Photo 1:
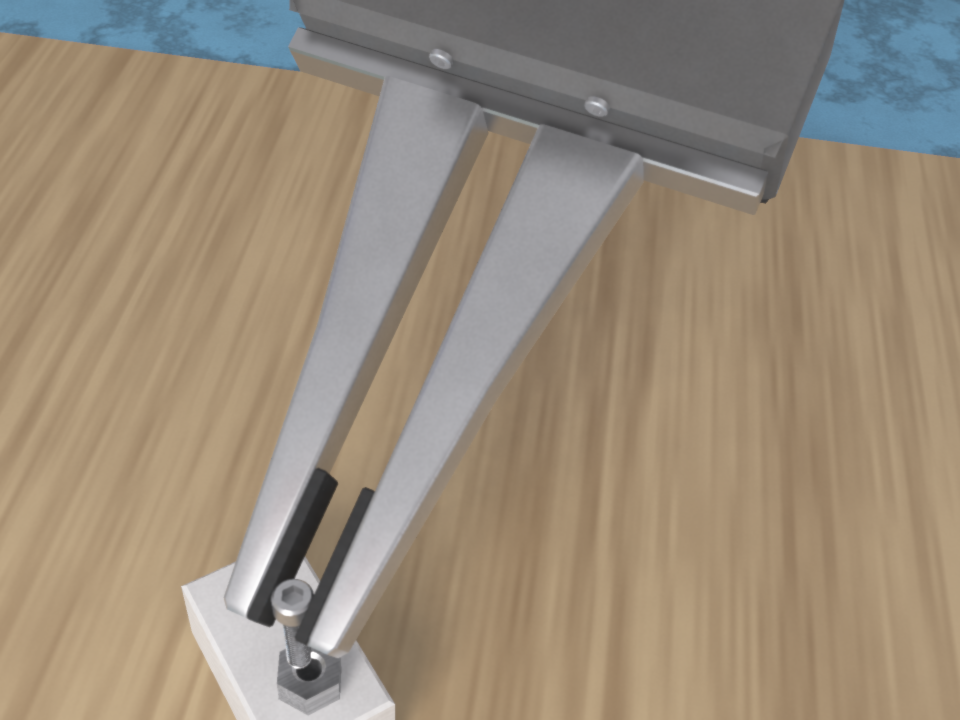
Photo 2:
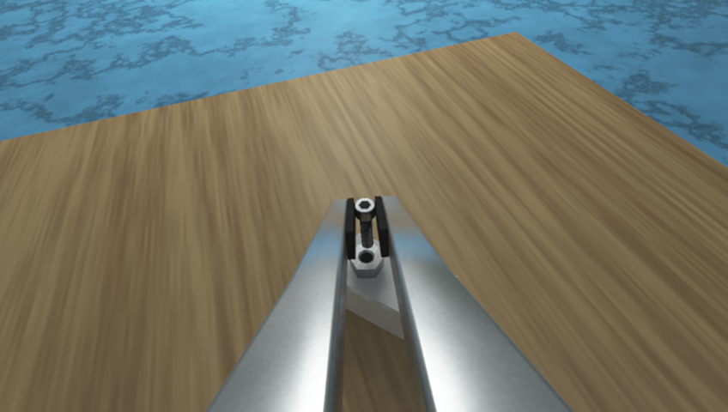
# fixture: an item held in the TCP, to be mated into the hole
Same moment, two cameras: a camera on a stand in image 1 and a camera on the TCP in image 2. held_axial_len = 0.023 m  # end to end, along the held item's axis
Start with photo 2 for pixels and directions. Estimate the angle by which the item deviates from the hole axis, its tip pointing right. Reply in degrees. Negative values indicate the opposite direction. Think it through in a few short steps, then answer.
Tip at (367, 244)
20 mm back along its center line: (365, 210)
If it were straight, that would be at (365, 210)
The difference has a component of 0.0 px right
At about 2.79 px/mm, that's 0.0 / 2.79 = 0.0 mm
Its back end leans asin(0.0 / 20) = 0° that way
=> 0

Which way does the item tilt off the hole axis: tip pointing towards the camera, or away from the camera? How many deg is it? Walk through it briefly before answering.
Tip at (367, 244)
20 mm back along its center line: (365, 210)
If it were straight, that would be at (365, 210)
The difference has a component of 0.0 px away from the camera
At about 2.08 px/mm, that's 0.0 / 2.08 = 0.0 mm
Its back end leans asin(0.0 / 20) = 0° that way
=> 0 degrees

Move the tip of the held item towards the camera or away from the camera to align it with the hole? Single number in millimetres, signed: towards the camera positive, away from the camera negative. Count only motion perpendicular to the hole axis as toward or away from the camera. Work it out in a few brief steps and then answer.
Photo 2: tip at (367, 244), hole at (366, 256)
Photo 1: tip at (299, 657), hole at (308, 667)
Let g be the gap along the axis, d the offset away from photo 2's camera, and s the offset to the right in photo 2
s ≈ 0.8 mm
In photo 2 it looks 4.9 mm out along the axis: 0.57 g + 0.82 d = 4.9
In photo 1 it looks 2.1 mm out along the axis: 0.48 g - 0.72 d + 0.5 s = 2.1
Solving: g = 6.1 mm, d = 1.7 mm
=> 1.7

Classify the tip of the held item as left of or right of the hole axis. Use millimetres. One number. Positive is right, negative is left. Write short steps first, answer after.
Tip at (367, 244), hole at (366, 256)
Gap along the axis ≈ 6.0 mm
Pushed straight in, it lands at (368, 252)
Its miss has a component of 2.0 px right
Scale that way ≈ 2.45 px/mm
Offset = 2.0 / 2.45 = 0.8 mm
=> 0.8
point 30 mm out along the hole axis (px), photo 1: (300, 586)
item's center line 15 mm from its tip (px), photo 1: (295, 618)
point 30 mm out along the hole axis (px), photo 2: (362, 206)
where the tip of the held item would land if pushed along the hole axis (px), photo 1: (301, 672)

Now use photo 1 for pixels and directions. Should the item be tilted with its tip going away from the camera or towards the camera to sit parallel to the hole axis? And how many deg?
0 degrees
